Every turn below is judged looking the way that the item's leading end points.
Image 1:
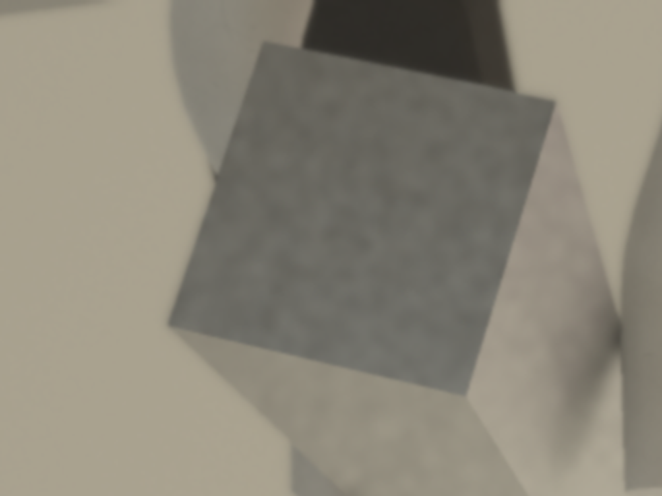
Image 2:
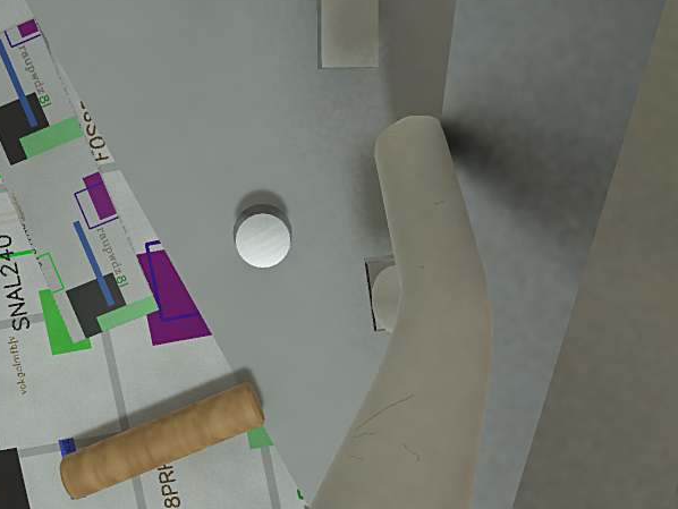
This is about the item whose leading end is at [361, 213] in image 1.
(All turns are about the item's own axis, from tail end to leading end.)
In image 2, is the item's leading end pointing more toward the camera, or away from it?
Away
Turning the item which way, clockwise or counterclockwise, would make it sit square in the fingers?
Clockwise
